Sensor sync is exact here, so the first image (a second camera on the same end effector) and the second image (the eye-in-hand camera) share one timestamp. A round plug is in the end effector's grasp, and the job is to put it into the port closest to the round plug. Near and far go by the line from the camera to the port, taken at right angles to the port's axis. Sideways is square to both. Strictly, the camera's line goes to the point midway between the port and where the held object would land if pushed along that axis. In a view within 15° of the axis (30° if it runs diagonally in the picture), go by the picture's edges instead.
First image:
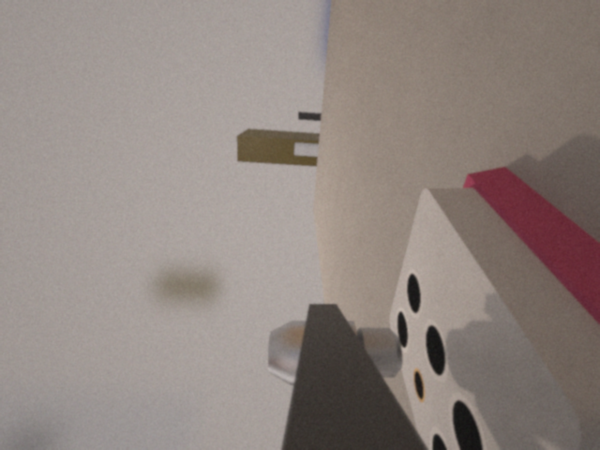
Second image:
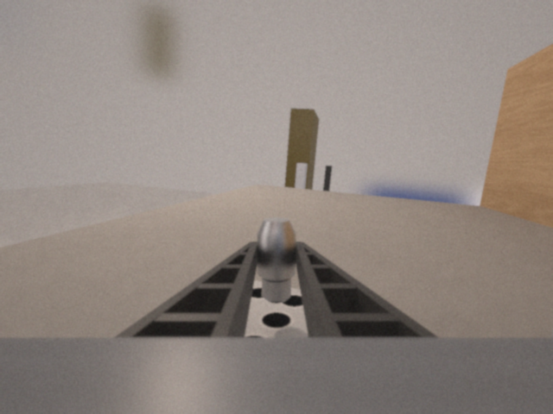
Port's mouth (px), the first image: (434, 349)
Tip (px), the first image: (397, 351)
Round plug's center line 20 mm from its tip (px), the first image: (335, 351)
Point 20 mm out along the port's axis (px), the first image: (373, 349)
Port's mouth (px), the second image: (276, 319)
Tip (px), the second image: (276, 298)
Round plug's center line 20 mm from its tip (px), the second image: (276, 261)
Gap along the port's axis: 0.013 m
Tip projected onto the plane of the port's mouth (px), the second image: (276, 321)
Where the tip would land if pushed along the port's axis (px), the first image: (436, 351)
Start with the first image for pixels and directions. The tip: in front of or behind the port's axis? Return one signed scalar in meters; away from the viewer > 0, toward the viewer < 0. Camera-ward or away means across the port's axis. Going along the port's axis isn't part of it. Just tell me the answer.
-0.001
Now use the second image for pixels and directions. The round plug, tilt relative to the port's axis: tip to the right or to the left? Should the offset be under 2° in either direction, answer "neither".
neither
